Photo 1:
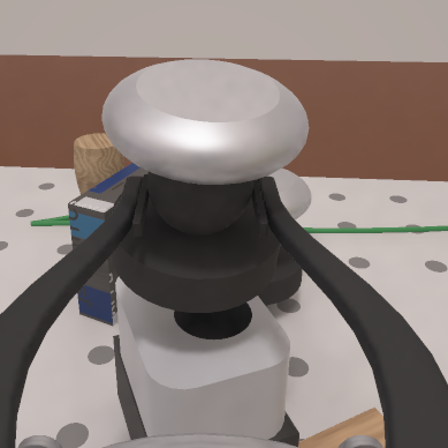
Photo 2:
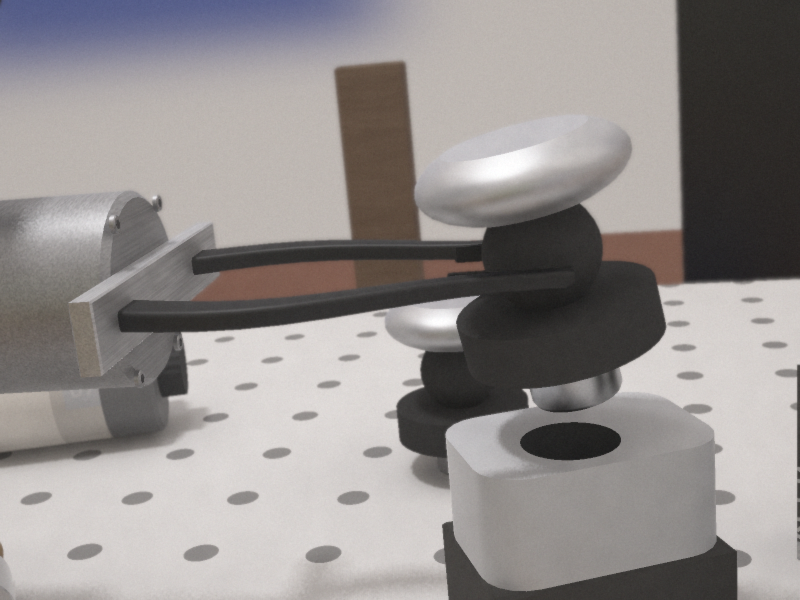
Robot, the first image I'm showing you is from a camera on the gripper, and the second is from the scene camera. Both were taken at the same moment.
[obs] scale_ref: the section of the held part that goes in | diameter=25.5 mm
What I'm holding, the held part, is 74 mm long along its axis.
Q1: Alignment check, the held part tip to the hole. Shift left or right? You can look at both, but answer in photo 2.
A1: left
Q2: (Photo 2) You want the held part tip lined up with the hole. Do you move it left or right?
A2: left
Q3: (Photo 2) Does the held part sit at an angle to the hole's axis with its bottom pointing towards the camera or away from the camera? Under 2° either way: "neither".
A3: away
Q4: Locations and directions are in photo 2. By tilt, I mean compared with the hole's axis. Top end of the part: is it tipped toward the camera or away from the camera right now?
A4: toward
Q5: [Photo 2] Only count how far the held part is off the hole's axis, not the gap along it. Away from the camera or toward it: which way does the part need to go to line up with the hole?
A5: toward
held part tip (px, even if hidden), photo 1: [191, 281]
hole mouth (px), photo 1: [212, 313]
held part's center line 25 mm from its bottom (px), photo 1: [196, 225]
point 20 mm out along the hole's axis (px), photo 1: [213, 264]
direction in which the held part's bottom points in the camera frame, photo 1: [-0.07, 0.83, 0.55]
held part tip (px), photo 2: [577, 392]
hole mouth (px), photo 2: [570, 440]
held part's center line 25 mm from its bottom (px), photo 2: [556, 310]
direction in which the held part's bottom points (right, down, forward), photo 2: [0.28, 0.92, 0.29]
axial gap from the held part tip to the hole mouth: 11.3 mm
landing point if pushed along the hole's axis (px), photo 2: [579, 429]
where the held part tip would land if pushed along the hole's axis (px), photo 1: [192, 307]
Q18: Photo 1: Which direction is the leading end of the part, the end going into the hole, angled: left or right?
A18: left
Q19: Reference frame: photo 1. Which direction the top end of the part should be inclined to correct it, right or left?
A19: It should be inclined to the left.
